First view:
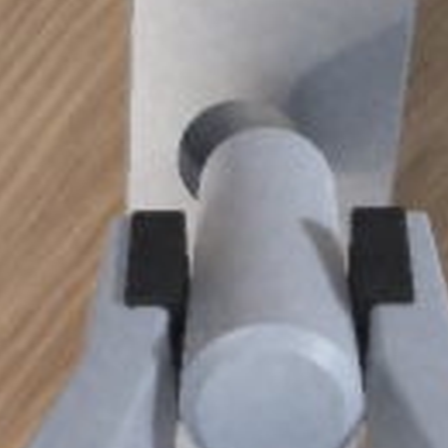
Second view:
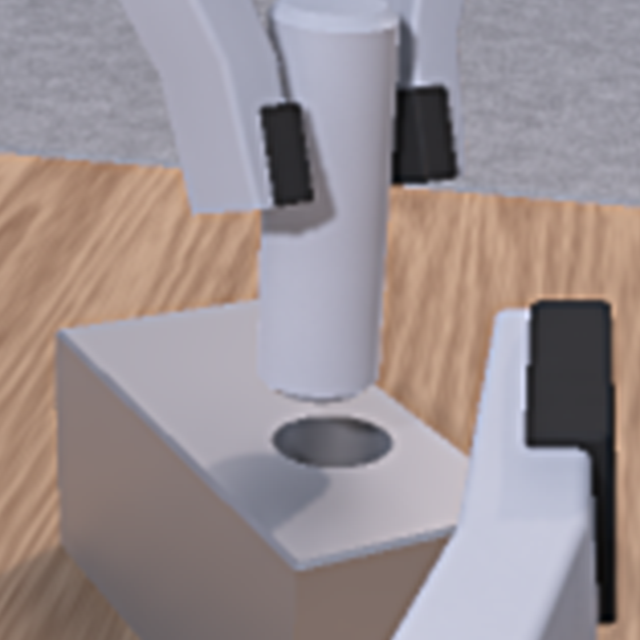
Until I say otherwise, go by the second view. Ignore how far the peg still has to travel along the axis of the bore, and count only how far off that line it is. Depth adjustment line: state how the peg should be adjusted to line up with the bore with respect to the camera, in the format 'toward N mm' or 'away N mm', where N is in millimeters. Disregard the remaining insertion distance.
away 2.8 mm

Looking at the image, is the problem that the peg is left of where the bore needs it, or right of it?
It's left of it.
